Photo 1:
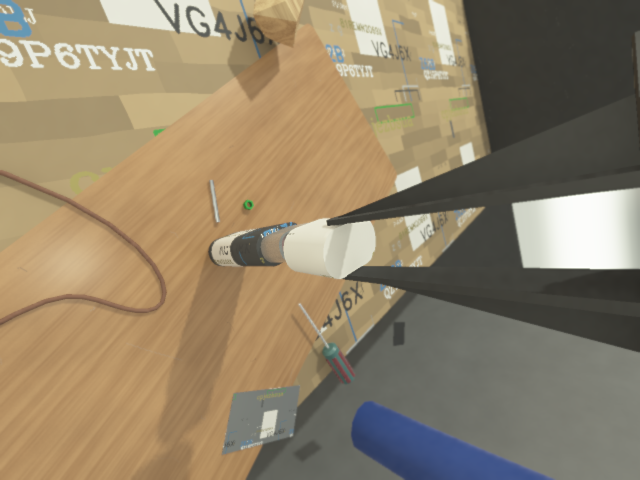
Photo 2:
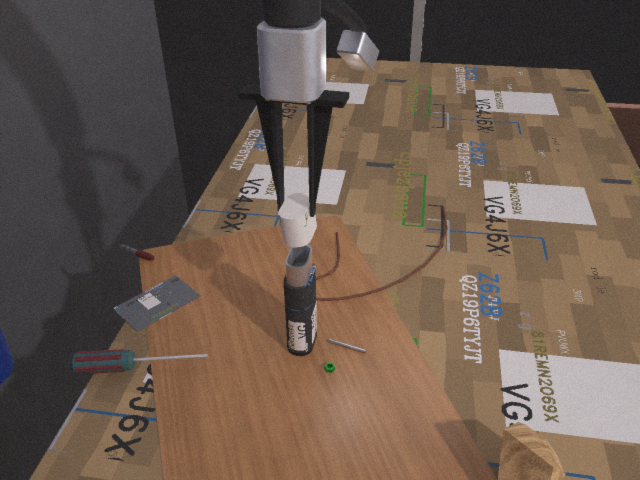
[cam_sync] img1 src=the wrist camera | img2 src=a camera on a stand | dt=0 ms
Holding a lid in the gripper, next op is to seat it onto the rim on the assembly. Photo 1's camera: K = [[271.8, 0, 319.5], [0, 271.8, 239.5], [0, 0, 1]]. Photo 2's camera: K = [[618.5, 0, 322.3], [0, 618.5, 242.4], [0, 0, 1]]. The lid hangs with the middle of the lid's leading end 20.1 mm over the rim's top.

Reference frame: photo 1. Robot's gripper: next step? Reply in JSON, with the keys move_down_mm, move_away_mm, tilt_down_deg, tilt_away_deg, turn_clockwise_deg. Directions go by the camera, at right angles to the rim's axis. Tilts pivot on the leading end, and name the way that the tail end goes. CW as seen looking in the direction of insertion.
{"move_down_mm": -2.3, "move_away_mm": 8.4, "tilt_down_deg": -6, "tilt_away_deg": -2, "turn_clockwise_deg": -2}
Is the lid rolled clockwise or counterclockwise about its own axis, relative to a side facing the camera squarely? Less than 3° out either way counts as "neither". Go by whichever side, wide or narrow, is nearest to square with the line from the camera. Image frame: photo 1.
counterclockwise
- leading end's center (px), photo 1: (312, 244)
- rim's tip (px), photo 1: (302, 241)
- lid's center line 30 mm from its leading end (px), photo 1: (348, 246)
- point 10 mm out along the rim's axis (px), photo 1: (311, 240)
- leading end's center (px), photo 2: (300, 233)
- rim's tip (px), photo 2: (298, 255)
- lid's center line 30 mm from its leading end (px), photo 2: (296, 207)
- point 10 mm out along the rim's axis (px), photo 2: (298, 247)
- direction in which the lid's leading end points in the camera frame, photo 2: [0.12, 0.81, 0.57]
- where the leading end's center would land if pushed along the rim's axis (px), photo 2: (301, 250)
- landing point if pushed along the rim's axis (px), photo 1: (293, 245)
